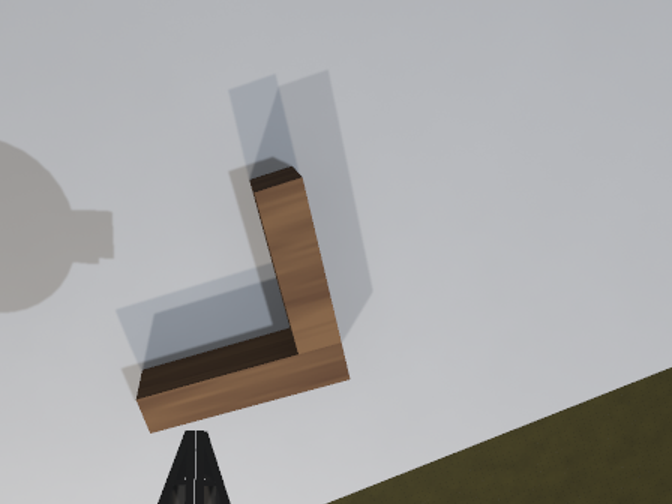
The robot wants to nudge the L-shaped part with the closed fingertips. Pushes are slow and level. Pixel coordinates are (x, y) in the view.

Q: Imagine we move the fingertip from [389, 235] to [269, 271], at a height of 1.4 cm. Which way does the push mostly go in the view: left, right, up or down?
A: left

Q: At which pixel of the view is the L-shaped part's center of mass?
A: [263, 327]

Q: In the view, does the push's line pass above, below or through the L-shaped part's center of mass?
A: Above it

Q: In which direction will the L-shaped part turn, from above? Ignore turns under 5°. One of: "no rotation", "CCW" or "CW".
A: CCW
